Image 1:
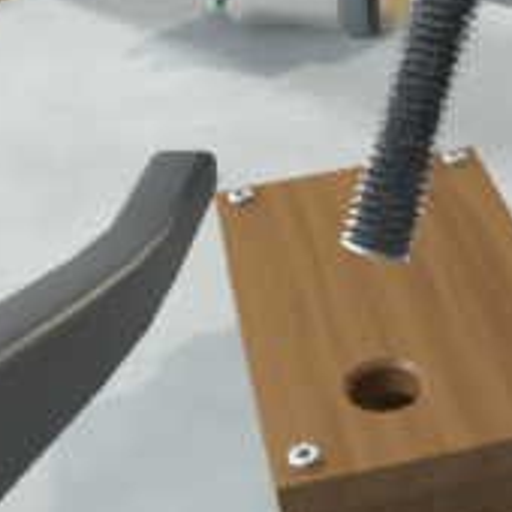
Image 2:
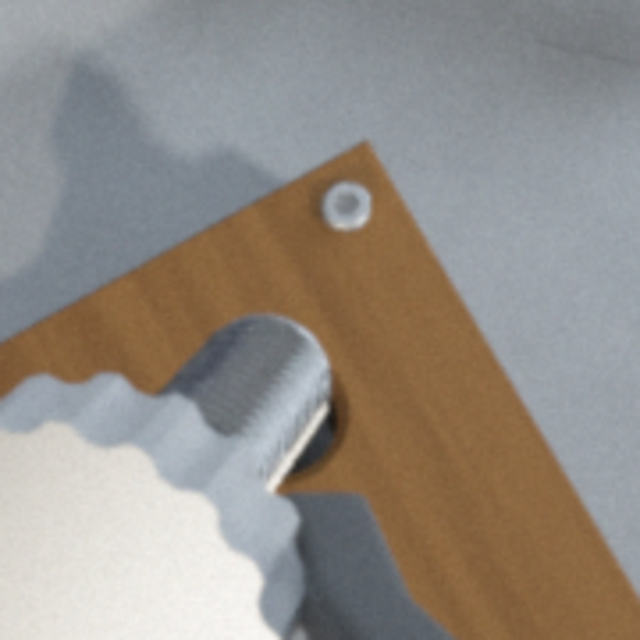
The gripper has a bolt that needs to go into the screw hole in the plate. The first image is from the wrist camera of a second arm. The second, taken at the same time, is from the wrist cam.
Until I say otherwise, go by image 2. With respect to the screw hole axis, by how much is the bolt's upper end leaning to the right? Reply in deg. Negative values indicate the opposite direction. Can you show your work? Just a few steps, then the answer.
Leading end at [265, 377]
50 mm back along its center line: [73, 615]
If it were straight, that would be at [241, 197]
The difference has a component of 182.9 px to the left
At about 16.17 px/mm, that's 182.9 / 16.17 = 11.3 mm
Its upper end leans asin(11.3 / 50) = 13° that way, so its leading end points to the right
Answer: -13
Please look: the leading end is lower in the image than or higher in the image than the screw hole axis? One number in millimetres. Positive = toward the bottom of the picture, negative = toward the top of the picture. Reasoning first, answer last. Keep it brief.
Leading end at [265, 377], screw hole at [275, 413]
Gap along the axis ≈ 25.4 mm
Pushed straight in, it lands at [273, 431]
Its miss has a component of 17.4 px toward the bottom of the picture
Scale that way ≈ 9.75 px/mm
Offset = 17.4 / 9.75 = 1.8 mm
Answer: 1.8
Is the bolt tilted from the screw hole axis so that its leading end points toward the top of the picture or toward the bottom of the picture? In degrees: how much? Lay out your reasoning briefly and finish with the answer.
Leading end at [265, 377]
50 mm back along its center line: [73, 615]
If it were straight, that would be at [241, 197]
The difference has a component of 386.6 px toward the bottom of the picture
At about 15.91 px/mm, that's 386.6 / 15.91 = 24.3 mm
Its upper end leans asin(24.3 / 50) = 29° that way, so its leading end points toward the top of the picture
Answer: 29° up
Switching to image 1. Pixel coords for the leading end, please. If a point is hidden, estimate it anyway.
[374, 253]
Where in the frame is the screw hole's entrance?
[384, 384]
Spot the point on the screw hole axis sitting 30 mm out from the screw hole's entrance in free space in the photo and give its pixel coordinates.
[367, 234]
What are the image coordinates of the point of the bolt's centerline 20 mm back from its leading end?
[408, 132]
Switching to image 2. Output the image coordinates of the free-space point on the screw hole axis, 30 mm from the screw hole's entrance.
[266, 344]
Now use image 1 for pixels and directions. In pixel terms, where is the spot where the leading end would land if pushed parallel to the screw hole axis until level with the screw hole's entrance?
[388, 378]
